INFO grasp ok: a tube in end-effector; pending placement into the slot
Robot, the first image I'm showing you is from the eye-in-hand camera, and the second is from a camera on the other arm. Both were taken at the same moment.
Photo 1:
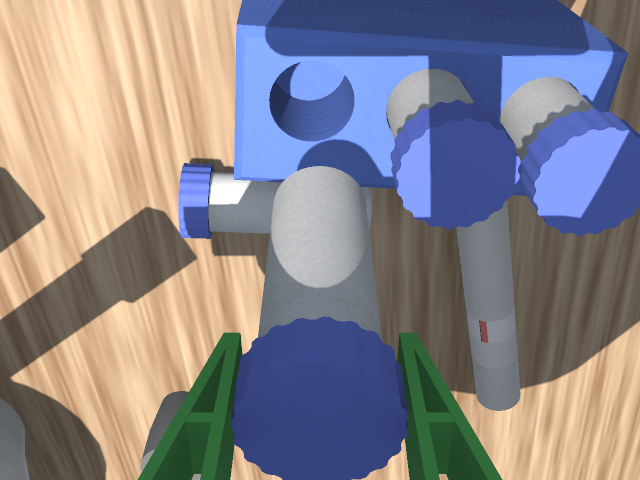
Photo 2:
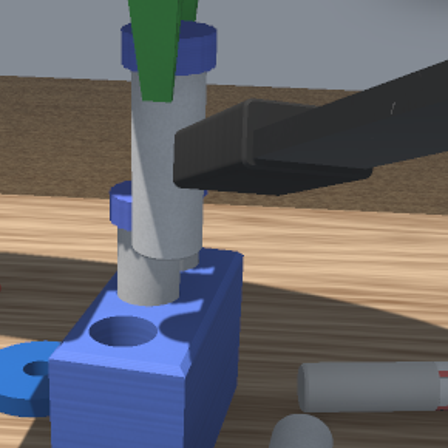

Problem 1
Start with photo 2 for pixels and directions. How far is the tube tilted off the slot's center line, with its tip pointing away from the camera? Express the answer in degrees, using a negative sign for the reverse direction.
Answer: 2.2
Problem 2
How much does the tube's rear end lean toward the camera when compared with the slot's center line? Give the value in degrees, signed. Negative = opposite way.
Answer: 2.2
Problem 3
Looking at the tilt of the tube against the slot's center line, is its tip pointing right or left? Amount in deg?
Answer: Right, 0.5°
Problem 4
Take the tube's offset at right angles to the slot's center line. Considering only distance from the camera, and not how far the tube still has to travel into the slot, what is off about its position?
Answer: It is too close to the camera
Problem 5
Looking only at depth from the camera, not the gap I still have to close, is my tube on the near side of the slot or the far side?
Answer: It's on the near side.
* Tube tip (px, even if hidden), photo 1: [319, 205]
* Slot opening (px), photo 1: [312, 102]
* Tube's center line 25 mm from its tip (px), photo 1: [319, 281]
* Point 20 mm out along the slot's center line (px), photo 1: [315, 141]
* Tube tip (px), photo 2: [167, 248]
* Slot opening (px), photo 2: [123, 330]
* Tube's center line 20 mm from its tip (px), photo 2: [167, 174]
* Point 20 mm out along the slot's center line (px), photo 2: [123, 262]
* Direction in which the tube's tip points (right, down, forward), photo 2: [-0.02, 0.91, 0.42]
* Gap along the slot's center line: 25 mm
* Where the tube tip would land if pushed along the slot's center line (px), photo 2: [165, 333]
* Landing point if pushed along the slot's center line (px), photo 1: [315, 150]
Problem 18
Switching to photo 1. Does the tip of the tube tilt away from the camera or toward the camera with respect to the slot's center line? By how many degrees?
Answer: Away, 0.3°
